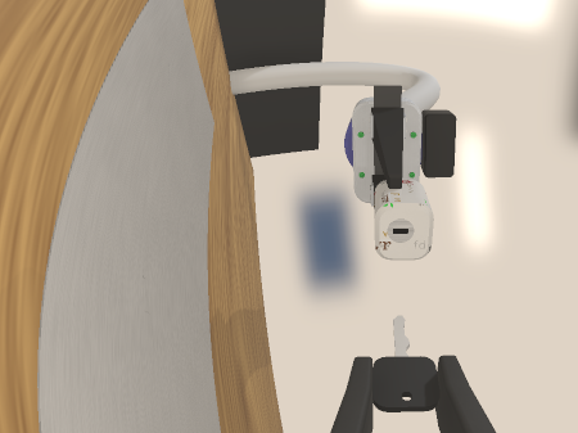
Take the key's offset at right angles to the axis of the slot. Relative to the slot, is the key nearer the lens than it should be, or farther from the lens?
Farther
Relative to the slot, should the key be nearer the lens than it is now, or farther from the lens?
Nearer
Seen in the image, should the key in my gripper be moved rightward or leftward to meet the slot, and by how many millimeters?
Rightward, 4.5 mm
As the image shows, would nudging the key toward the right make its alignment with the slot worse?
No
